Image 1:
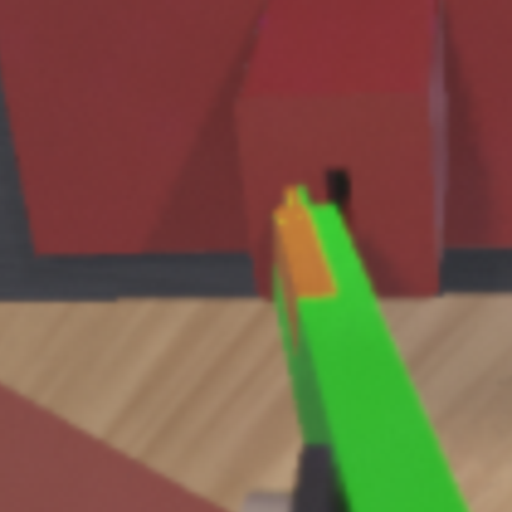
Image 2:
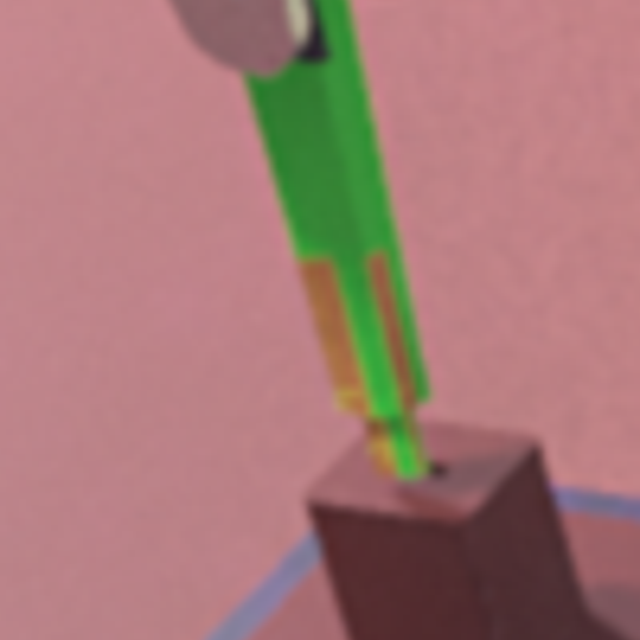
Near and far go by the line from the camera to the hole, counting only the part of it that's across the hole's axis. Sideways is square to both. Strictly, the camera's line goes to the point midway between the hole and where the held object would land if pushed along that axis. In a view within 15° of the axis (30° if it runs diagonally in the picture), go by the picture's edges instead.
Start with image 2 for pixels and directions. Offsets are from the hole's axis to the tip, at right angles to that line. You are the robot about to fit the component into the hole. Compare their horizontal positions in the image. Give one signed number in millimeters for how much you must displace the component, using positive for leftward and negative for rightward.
-1.6 mm

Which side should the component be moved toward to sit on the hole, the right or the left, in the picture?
right

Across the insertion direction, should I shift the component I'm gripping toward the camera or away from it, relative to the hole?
I should shift it away from the camera.

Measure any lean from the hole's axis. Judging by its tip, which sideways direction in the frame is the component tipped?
Left

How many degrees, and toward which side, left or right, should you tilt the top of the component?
3 degrees, left

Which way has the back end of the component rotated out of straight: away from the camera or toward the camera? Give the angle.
Away from the camera, 16°

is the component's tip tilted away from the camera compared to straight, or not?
no

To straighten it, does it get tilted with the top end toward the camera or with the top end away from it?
Top toward
